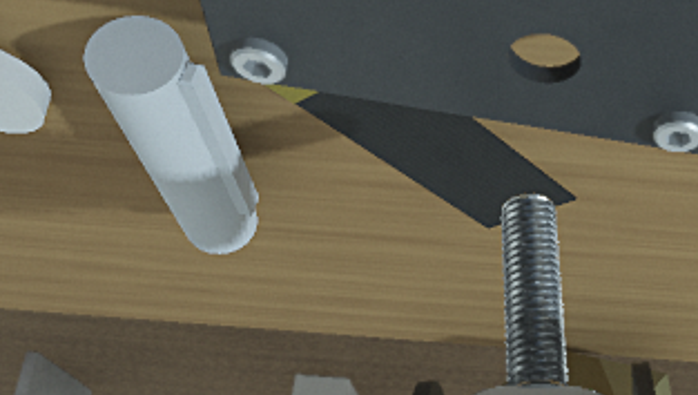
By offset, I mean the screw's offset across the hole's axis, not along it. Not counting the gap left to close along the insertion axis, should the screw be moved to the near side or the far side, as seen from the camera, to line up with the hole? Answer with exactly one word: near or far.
near

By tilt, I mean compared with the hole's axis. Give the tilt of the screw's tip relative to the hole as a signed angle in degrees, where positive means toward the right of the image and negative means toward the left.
-7°

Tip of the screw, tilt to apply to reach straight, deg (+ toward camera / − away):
9°
